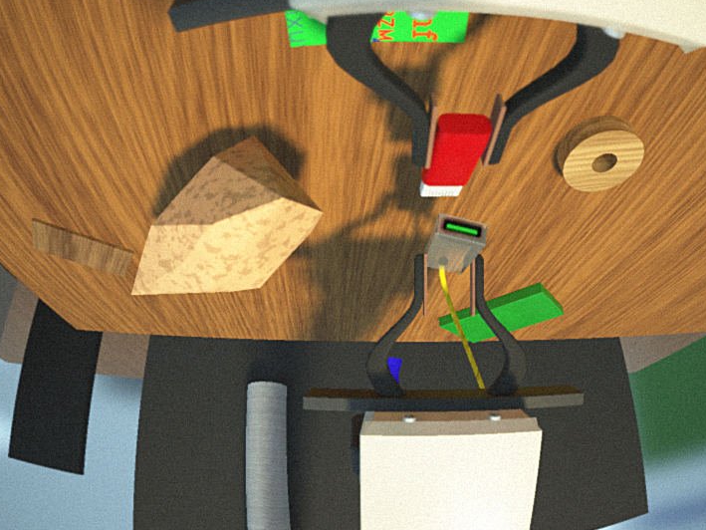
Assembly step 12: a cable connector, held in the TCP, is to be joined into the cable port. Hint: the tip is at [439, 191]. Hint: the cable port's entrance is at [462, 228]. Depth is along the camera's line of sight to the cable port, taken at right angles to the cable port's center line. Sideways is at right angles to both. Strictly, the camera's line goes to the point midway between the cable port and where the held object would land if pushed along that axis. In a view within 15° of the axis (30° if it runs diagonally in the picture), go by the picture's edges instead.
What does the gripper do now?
Turn the cable connector 16° clockwise, as seen from its back end. Shift the cable connector 13.3 mm right and 8.6 mm toward the camera. Then slide it straight in.
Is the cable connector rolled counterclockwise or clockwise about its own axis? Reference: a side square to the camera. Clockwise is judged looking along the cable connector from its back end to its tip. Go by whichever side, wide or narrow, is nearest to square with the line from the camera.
Counterclockwise
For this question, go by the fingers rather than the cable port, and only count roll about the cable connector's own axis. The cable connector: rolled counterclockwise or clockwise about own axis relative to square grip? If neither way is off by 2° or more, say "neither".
neither
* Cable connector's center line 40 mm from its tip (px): [463, 129]
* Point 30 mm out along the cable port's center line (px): [482, 193]
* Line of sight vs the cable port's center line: 23°
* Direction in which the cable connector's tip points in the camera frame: [-0.03, 0.23, 0.97]
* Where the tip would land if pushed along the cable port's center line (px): [438, 194]
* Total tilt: 2°
